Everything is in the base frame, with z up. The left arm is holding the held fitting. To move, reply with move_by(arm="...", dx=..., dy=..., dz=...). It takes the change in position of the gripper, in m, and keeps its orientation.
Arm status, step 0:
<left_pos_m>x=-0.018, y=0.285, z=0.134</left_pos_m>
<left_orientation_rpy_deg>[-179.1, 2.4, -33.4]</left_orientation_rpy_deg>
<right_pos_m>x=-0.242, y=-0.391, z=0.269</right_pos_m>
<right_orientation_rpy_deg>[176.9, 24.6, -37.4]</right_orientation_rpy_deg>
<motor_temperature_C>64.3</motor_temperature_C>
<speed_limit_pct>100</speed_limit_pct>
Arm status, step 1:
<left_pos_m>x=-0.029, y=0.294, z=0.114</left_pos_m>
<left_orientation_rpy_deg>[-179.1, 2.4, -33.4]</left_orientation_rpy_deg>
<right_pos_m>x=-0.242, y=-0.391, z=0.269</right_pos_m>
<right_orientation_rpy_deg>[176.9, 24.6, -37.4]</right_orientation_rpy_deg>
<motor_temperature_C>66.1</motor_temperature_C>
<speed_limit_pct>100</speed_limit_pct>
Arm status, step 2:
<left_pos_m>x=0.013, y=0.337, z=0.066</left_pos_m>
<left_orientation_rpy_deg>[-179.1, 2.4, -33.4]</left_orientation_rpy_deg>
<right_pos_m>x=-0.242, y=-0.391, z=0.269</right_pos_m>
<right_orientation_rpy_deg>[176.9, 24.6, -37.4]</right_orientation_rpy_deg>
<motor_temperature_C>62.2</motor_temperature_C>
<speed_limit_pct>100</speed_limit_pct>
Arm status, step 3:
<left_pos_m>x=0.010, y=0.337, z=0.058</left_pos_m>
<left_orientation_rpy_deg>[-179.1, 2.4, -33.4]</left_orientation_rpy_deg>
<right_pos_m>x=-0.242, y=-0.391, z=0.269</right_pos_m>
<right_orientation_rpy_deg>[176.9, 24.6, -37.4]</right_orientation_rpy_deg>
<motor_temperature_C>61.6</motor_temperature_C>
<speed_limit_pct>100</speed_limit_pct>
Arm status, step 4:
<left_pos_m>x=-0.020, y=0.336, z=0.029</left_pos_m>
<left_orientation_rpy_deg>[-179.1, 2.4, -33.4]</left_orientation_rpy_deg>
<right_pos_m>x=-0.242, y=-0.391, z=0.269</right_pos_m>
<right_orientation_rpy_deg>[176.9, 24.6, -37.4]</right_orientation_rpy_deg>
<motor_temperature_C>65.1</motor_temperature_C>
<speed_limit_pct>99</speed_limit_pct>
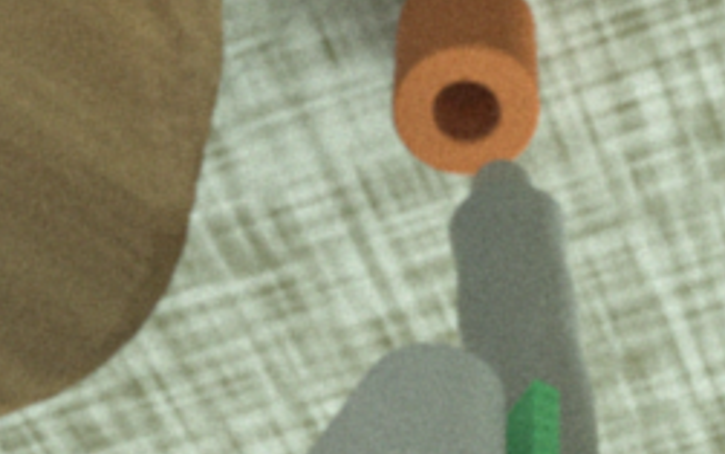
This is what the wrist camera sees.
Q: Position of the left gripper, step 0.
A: x=-0.018, y=0.285, z=0.134
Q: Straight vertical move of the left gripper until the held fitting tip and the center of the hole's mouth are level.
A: move_by(arm="left", dx=0.000, dy=0.000, dz=-0.011)
